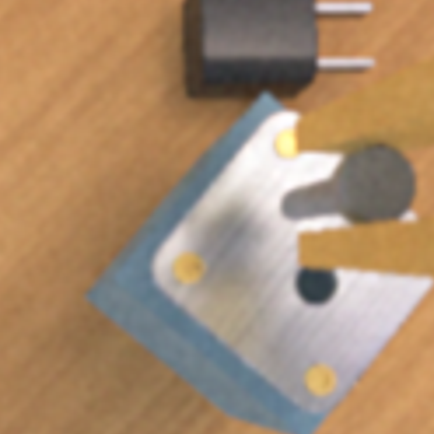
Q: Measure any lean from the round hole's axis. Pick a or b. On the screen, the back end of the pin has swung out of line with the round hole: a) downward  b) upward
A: a
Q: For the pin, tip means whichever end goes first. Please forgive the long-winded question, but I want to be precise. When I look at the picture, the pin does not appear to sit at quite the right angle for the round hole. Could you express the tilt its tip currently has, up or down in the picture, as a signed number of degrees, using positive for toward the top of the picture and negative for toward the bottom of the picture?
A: +4°
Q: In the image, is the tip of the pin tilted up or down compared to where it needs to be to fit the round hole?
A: up
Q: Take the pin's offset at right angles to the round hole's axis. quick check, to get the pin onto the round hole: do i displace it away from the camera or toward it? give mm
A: away from the camera, 3.7 mm
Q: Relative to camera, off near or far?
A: Near
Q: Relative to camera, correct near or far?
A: Far
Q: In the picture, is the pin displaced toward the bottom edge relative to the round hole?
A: No
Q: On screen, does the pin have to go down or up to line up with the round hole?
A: Down
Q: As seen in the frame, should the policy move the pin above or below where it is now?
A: Below
